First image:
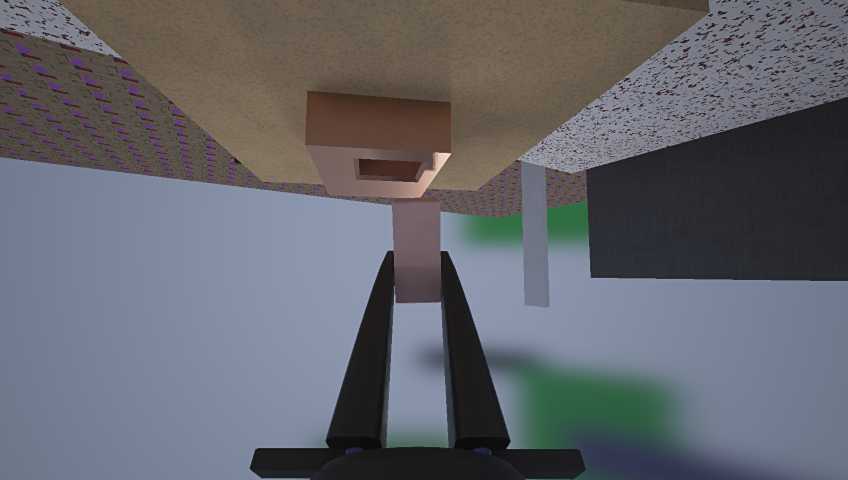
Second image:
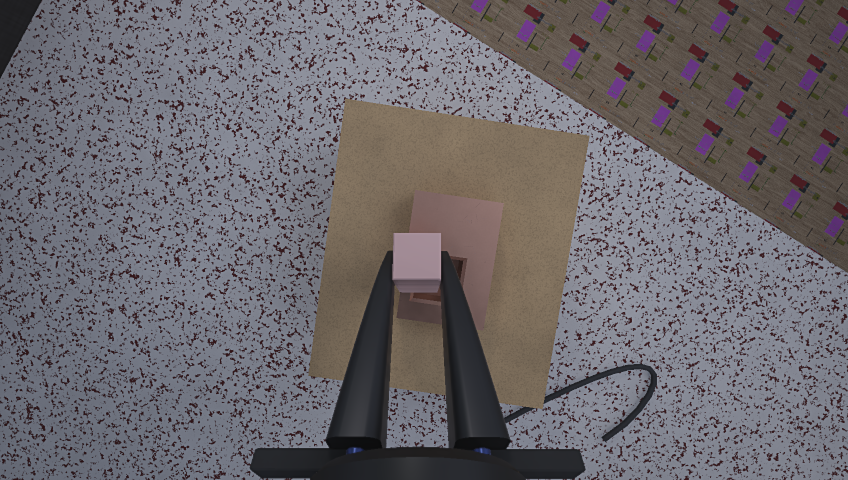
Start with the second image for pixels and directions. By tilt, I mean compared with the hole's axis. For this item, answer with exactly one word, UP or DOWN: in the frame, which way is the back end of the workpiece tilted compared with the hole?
UP
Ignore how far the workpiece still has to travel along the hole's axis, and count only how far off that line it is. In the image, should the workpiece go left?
No
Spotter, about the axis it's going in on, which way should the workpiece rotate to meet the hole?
Clockwise
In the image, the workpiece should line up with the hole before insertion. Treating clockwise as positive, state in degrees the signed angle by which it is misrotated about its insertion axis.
-8.1°
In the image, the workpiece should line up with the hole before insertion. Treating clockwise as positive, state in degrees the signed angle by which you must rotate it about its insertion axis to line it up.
+8.1°
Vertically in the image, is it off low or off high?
High
